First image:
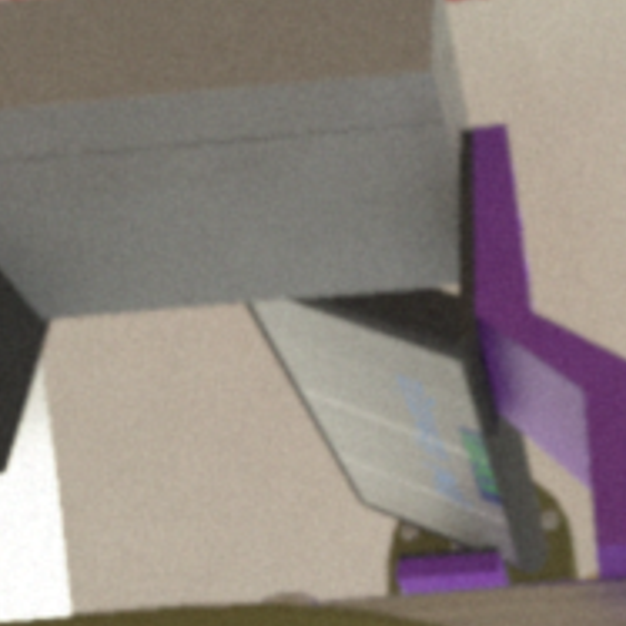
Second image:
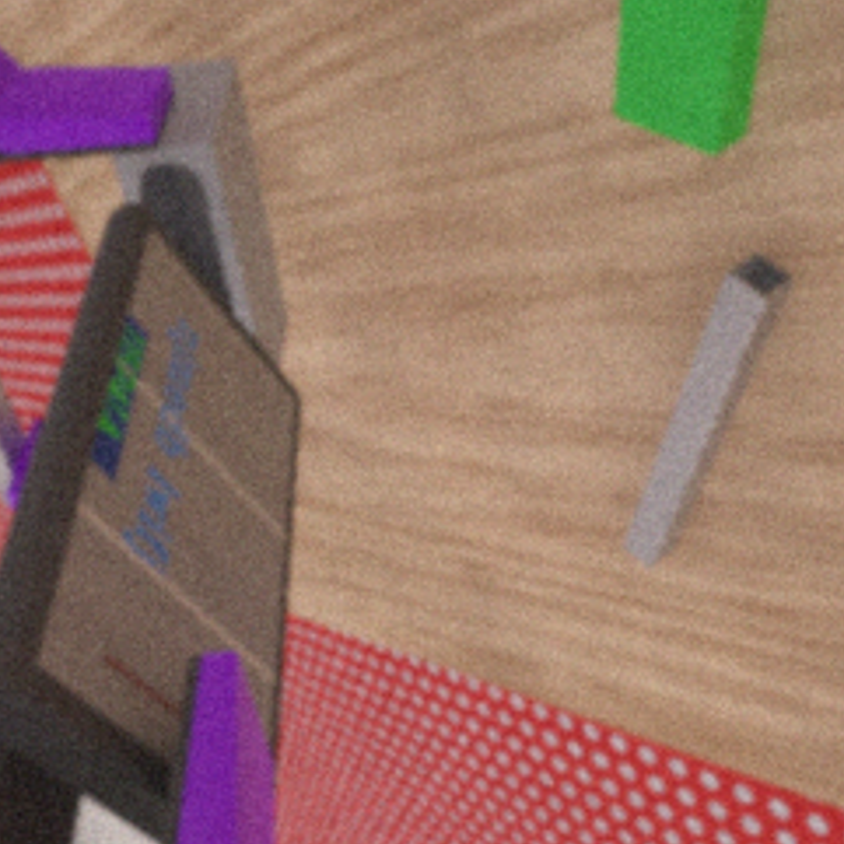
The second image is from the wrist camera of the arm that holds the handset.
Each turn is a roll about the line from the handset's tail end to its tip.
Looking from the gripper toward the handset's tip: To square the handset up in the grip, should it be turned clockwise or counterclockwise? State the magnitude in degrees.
clockwise, 26°

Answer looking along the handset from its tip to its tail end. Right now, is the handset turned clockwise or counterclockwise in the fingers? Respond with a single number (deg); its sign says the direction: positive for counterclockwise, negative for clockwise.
-26

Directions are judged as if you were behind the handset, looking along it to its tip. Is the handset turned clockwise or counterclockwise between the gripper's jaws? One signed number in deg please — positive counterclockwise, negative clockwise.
26
